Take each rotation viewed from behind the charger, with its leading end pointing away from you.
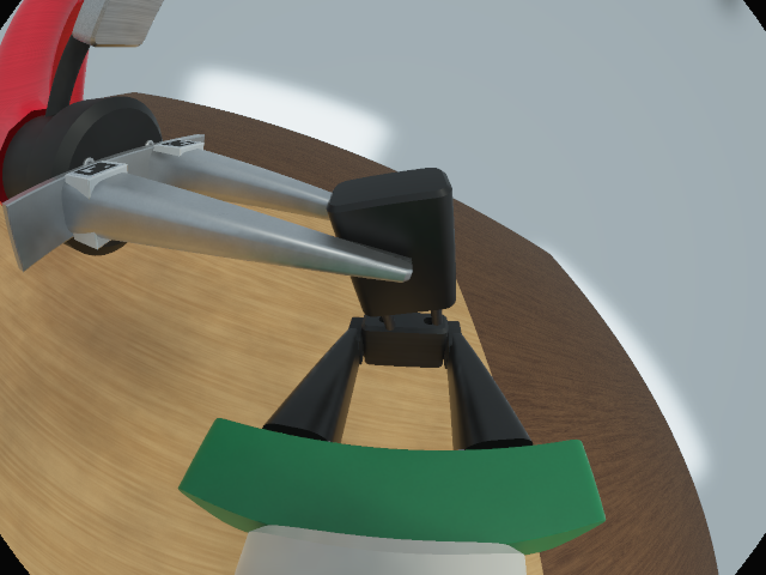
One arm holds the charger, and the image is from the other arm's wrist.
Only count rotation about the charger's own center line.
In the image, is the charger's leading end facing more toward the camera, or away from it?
away
